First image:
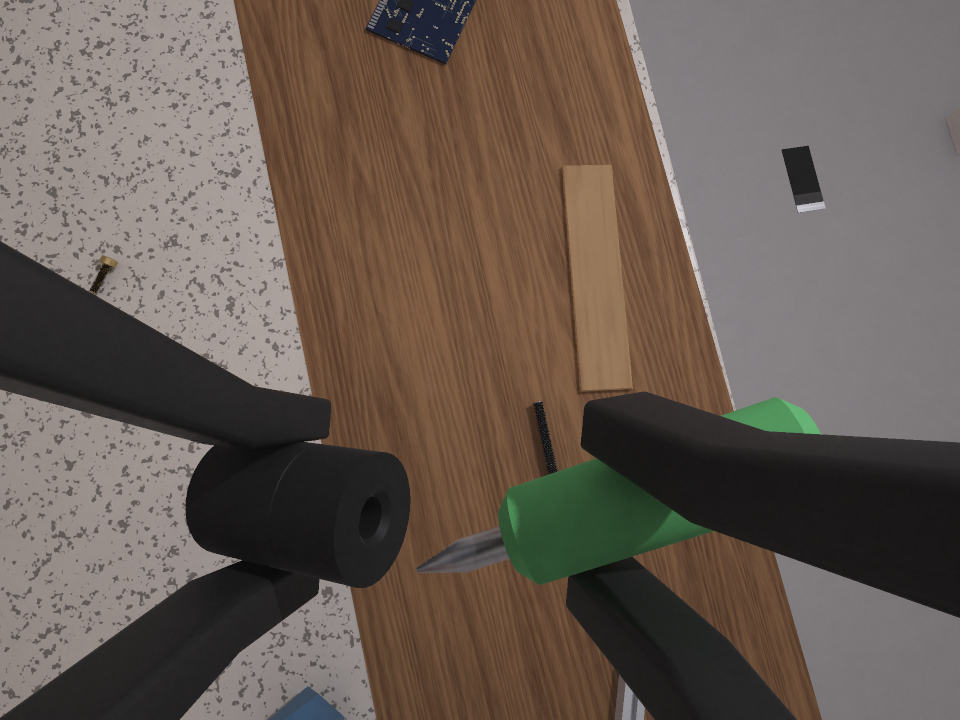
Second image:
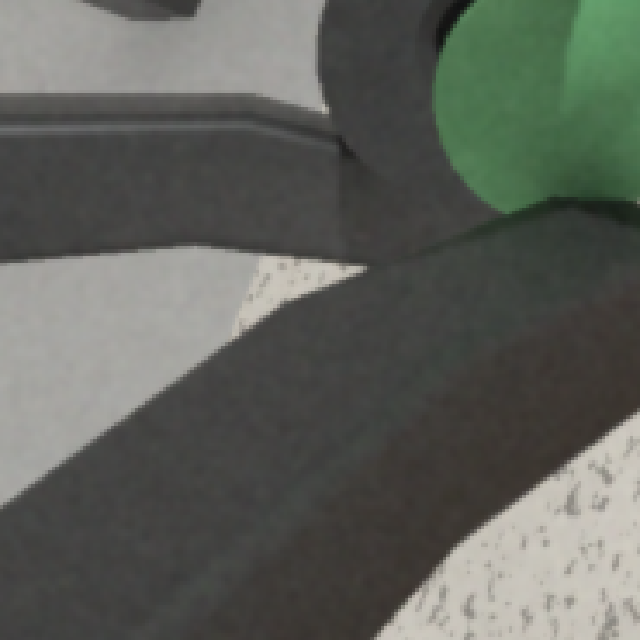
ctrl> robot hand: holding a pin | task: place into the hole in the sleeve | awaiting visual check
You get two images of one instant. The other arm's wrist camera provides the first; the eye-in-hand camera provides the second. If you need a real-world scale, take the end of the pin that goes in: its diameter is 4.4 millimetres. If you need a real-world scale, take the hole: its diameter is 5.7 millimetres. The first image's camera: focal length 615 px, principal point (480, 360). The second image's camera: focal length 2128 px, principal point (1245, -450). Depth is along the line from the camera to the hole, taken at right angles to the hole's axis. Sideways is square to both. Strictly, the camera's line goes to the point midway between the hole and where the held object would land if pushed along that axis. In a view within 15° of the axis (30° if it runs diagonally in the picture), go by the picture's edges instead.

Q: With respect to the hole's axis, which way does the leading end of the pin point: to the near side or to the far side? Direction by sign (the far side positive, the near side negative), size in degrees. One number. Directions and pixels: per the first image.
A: -4.6
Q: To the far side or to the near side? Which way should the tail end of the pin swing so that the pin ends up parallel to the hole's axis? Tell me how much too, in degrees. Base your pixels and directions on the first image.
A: near side, 4.6°
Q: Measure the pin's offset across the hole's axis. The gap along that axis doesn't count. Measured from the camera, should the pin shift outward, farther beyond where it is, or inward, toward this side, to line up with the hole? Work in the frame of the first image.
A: Inward
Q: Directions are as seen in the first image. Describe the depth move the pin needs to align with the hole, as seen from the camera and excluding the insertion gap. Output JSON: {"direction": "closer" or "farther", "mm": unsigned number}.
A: {"direction": "closer", "mm": 2.1}
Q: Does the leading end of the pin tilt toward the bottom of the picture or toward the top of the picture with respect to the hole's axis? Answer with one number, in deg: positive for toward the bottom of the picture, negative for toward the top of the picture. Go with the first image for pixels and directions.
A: +26.7
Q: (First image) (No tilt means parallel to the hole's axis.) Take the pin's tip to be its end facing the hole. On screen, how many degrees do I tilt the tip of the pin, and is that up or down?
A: 26.7°, up
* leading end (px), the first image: (417, 570)
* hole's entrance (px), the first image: (375, 518)
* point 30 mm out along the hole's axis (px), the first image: (593, 558)
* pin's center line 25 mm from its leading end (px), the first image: (598, 511)
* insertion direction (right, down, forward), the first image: [-0.91, -0.05, 0.42]
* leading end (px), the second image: (452, 159)
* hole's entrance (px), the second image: (487, 40)
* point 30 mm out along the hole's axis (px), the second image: (488, 106)
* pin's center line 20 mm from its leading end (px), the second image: (601, 71)
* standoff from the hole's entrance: 6.8 mm
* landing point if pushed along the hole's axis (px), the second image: (453, 141)
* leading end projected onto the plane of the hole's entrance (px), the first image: (374, 561)
